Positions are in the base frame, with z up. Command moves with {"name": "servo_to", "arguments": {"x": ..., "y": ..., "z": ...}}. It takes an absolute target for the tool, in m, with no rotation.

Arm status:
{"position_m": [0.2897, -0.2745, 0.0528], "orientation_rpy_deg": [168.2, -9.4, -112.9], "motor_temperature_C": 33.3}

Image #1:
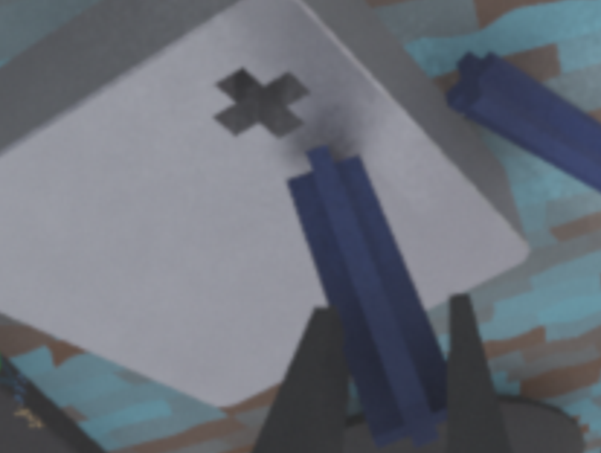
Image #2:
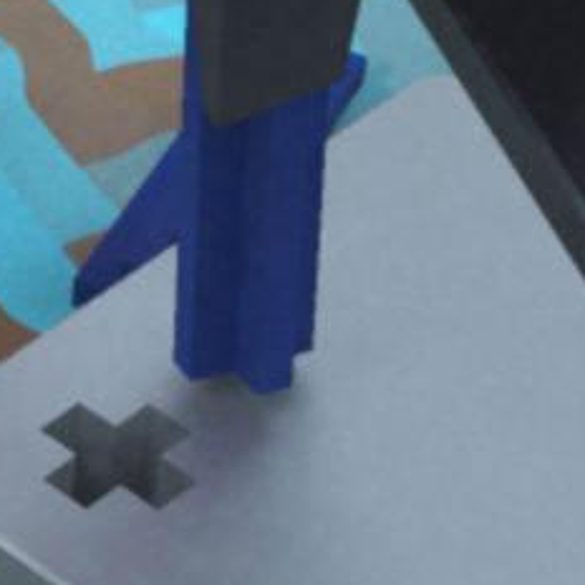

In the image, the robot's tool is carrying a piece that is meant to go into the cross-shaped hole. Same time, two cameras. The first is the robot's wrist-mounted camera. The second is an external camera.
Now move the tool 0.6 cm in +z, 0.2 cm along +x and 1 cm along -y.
{"name": "servo_to", "arguments": {"x": 0.2917, "y": -0.2845, "z": 0.0588}}

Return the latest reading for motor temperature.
33.3 C
